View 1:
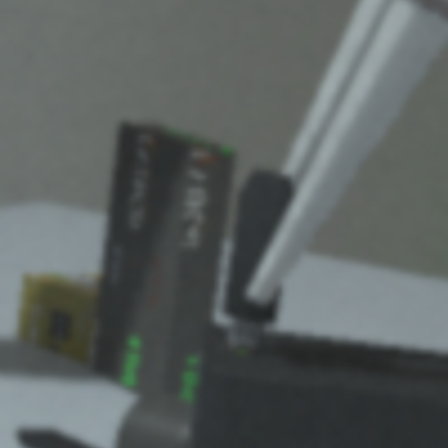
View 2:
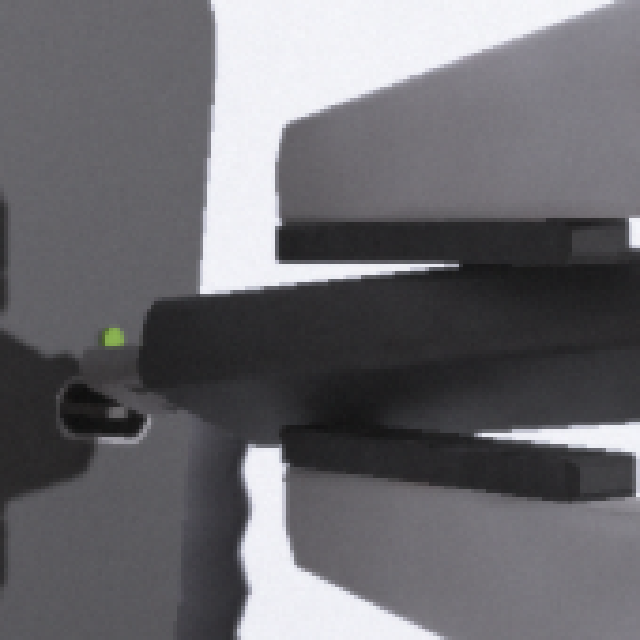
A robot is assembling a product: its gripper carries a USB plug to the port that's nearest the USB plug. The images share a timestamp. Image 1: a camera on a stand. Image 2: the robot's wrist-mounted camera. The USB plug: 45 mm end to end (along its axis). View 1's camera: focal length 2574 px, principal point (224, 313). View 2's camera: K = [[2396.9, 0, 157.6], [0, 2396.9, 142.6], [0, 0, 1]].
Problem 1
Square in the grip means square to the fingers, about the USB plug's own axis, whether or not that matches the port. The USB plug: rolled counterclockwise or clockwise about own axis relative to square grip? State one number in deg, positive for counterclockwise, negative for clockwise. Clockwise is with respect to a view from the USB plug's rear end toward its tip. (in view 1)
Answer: -23
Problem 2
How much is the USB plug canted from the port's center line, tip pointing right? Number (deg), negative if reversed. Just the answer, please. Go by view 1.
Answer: -1
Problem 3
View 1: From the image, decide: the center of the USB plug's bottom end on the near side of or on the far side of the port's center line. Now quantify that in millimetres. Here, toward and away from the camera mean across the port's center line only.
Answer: 1.8 mm to the near side
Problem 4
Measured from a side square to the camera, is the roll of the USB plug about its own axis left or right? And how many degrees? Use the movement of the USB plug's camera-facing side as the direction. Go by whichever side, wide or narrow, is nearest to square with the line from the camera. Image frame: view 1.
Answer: Unclear from this view: somewhere between 37° left and 27° right. A closer look or another angle would help.
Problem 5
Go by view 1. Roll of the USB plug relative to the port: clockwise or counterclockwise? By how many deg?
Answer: 15° clockwise
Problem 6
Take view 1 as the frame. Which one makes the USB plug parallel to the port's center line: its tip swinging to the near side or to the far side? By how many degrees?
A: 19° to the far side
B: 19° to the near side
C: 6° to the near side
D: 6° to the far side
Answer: C
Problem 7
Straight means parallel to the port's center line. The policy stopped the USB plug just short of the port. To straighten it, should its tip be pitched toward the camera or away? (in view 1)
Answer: Its tip should be pitched toward the camera.
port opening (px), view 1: (241, 348)
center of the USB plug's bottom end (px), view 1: (244, 344)
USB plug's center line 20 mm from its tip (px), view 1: (256, 269)
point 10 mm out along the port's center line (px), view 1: (246, 309)
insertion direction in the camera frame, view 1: [-0.13, 0.98, 0.17]
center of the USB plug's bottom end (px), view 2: (116, 383)
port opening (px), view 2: (104, 410)
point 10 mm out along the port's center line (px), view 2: (229, 418)
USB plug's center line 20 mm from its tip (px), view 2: (379, 360)
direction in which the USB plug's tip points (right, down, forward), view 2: [-0.79, 0.13, 0.60]
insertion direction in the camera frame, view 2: [-0.79, 0.02, 0.61]
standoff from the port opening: 1.3 mm
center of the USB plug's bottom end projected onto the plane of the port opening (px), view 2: (100, 382)
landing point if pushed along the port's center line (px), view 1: (243, 350)
